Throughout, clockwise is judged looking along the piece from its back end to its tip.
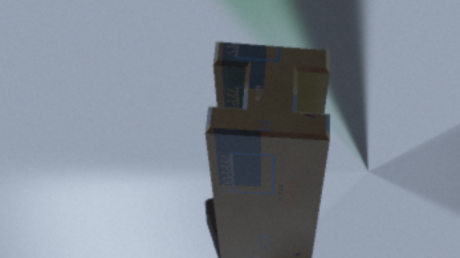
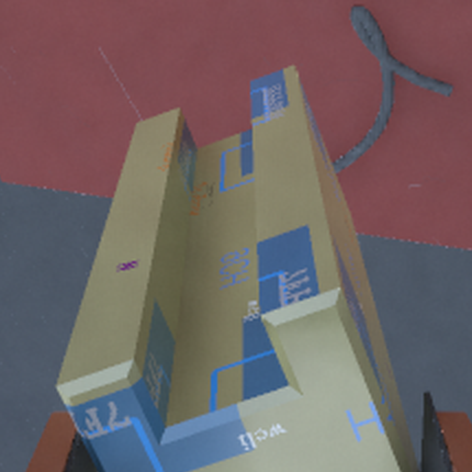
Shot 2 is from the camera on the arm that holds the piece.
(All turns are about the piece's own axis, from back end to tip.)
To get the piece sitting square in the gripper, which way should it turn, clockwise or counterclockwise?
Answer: Clockwise
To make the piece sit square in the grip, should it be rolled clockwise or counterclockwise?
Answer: Clockwise
